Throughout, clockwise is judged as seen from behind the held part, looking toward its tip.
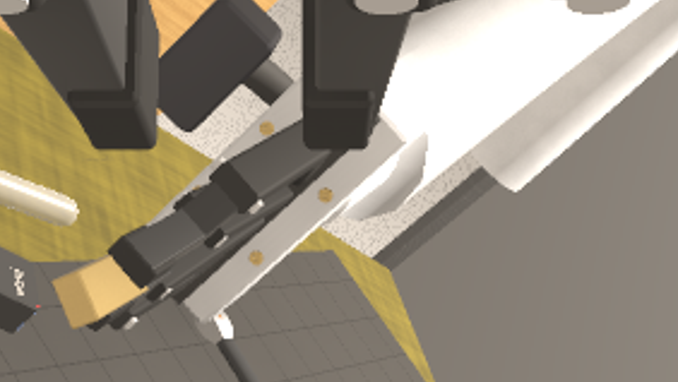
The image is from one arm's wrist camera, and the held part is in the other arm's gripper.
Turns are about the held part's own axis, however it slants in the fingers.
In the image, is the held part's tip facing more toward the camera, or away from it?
toward
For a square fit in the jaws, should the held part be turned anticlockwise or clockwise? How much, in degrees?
20° clockwise
